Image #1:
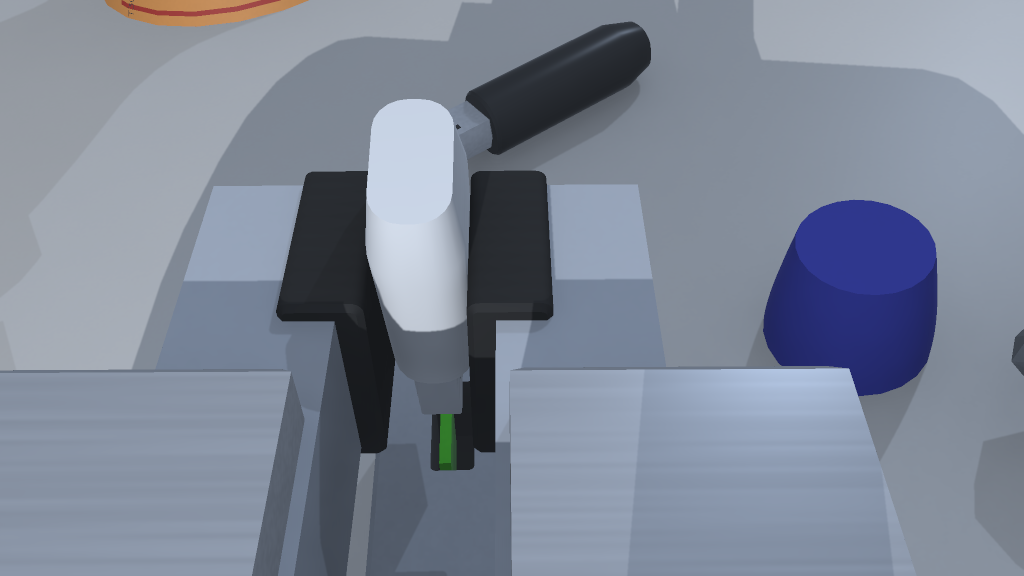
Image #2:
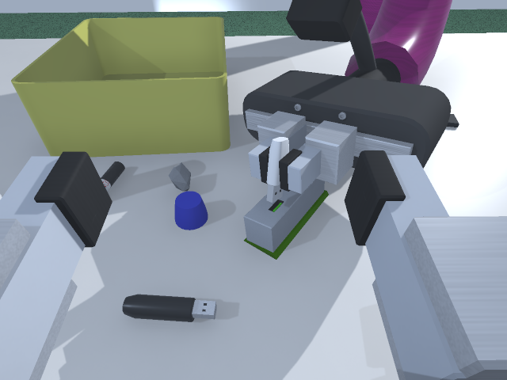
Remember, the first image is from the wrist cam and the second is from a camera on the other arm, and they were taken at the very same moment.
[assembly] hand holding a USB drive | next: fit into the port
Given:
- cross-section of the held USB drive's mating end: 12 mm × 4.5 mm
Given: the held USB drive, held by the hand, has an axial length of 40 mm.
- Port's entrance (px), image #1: (453, 424)
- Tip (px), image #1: (443, 364)
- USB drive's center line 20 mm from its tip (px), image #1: (430, 282)
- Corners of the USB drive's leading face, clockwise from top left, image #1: (425, 317), (463, 317), (462, 414), (421, 415)
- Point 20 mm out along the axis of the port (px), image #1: (442, 313)
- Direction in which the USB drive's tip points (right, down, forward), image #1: [-0.01, 0.46, 0.89]
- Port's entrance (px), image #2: (276, 205)
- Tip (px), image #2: (274, 198)
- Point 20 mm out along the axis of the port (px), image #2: (274, 181)
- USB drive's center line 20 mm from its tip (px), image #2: (277, 170)
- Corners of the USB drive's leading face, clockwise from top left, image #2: (266, 200), (276, 194), (282, 197), (272, 203)
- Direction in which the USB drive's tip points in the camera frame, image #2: [-0.06, 0.90, 0.43]
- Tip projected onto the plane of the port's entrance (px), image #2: (275, 208)
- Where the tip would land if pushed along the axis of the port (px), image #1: (447, 405)
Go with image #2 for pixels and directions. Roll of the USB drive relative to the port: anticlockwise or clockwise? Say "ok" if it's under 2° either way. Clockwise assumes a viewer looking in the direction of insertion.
ok
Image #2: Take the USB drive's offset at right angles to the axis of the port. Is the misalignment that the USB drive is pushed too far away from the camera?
No
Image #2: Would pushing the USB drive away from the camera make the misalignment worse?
No
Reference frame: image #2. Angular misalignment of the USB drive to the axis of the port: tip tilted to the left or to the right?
Left
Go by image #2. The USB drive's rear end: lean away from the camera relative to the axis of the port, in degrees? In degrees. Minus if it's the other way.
12.5
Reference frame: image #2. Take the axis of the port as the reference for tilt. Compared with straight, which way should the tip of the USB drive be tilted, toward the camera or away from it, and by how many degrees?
Away from the camera, 12.5°
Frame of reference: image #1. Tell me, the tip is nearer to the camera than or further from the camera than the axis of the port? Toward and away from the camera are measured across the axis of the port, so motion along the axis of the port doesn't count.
Further
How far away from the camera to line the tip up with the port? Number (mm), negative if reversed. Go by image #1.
-2.7
